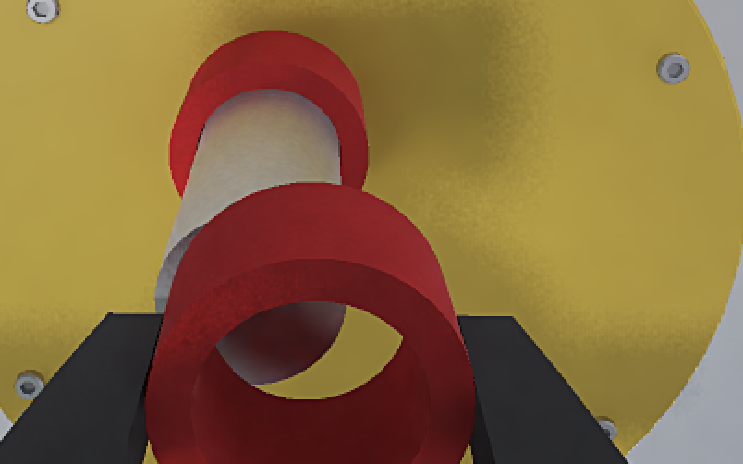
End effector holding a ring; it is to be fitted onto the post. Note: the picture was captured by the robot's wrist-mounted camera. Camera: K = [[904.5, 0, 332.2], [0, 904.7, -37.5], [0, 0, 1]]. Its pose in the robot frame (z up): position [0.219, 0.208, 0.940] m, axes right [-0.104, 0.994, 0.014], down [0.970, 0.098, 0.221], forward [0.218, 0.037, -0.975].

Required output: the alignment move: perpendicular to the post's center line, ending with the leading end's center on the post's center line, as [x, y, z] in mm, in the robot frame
[0.8, -5.7, 0.0]
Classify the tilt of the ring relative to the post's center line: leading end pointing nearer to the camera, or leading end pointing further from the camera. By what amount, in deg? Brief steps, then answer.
Leading end at (309, 310)
10 mm back along its center line: (310, 376)
If it were straight, that would be at (307, 379)
The difference has a component of 3.3 px nearer to the camera
At about 10.19 px/mm, that's 3.3 / 10.19 = 0.3 mm
Its back end leans asin(0.3 / 10) = 2° that way, so its leading end points further from the camera
Final answer: further, 2°
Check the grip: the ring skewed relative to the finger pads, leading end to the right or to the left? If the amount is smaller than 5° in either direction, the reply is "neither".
neither
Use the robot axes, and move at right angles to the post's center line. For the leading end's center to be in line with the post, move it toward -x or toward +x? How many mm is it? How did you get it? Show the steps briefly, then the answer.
Move to the right ≈ -5.7 mm, along [-0.03, 1.00, 0.00]
Move further from the camera ≈ 0.6 mm, along [1.00, 0.03, 0.00]
x: -5.7 × -0.03 + 0.6 × 1.0 = 0.8 mm
Final answer: +x, 0.8 mm
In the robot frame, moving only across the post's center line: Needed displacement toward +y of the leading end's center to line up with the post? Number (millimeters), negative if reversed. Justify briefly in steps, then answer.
Move to the right ≈ -5.7 mm, along [-0.03, 1.00, 0.00]
Move further from the camera ≈ 0.6 mm, along [1.00, 0.03, 0.00]
y: -5.7 × 1.0 + 0.6 × 0.03 = -5.7 mm
Final answer: -5.7
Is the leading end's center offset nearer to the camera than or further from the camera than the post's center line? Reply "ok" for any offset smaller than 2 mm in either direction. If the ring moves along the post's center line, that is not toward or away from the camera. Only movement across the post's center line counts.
ok
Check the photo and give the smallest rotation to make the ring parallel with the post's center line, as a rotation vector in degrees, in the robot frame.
[1, 2, 0]
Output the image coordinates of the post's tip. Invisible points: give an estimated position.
(250, 301)
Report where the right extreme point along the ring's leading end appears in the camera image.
(446, 316)
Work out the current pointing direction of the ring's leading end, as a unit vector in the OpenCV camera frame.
[-0.04, -0.19, 0.98]
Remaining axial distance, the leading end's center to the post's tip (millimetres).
1.8 mm
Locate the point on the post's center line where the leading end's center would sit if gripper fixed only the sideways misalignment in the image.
(249, 312)
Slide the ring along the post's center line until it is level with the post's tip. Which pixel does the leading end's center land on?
(309, 299)
